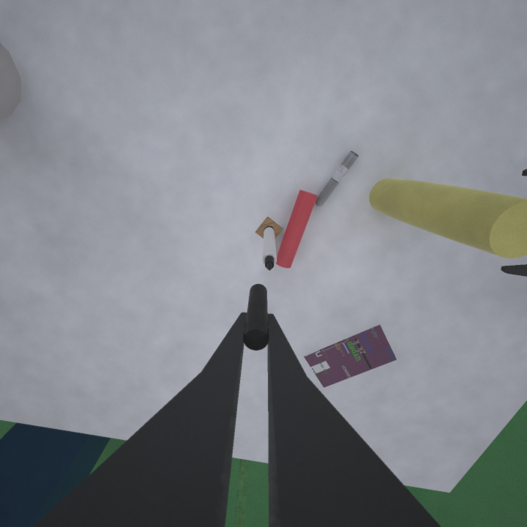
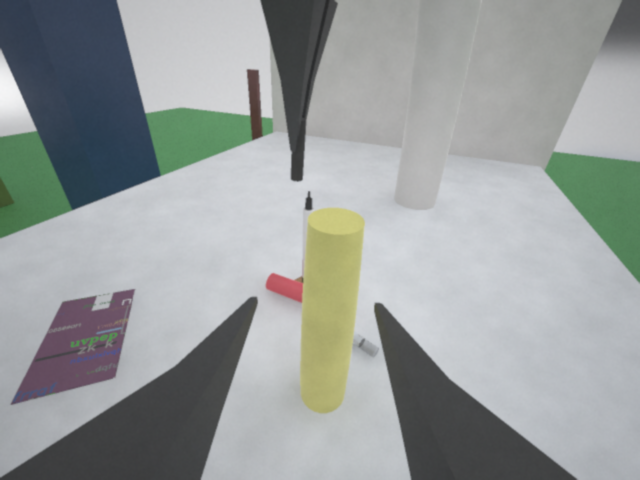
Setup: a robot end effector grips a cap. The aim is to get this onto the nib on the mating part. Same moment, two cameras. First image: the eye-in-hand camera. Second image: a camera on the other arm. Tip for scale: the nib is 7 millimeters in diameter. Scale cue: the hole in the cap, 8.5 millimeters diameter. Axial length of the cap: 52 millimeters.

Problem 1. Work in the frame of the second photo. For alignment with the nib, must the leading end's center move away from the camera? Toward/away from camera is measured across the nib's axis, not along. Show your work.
The second photo: leading end at x=296, y=179, nib at x=309, y=191
The first photo: leading end at x=258, y=291, nib at x=269, y=269
Let g be the gap along the axis, d the offset away from the second photo's camera, and s the offset to the right in the second photo
s ≈ -11.3 mm
In the second photo it looks 10.4 mm out along the axis: 0.92 g + 0.38 d + 0.01 s = 10.4
In the first photo it looks -7.5 mm across the axis (right is positive): -0.98 d - 0.19 s = -7.5
Solving: g = 7.4 mm, d = 9.8 mm
=> no
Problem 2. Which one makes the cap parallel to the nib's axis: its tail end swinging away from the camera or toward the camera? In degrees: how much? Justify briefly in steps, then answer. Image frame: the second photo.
If it were straight, the cap would be seen about 70° from end-on
It's seen about 68° from end-on
Its tail end leans 70 - 68 = 2° toward the camera, so its leading end points away from the camera
=> away, 2 degrees
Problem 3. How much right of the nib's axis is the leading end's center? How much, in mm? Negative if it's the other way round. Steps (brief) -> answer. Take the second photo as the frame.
Leading end at x=296, y=179, nib at x=309, y=191
Gap along the axis ≈ 7.3 mm
Pushed straight on, it lands at x=296, y=187
Its miss has a component of 12.5 px left
Scale that way ≈ 1.11 px/mm
Offset = 12.5 / 1.11 = 11.3 mm
=> -11.3
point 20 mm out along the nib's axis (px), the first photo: x=269, y=282
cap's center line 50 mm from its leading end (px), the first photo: x=256, y=337
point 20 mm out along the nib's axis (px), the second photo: x=309, y=169
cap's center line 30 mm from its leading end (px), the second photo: x=298, y=146
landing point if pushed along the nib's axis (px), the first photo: x=258, y=286
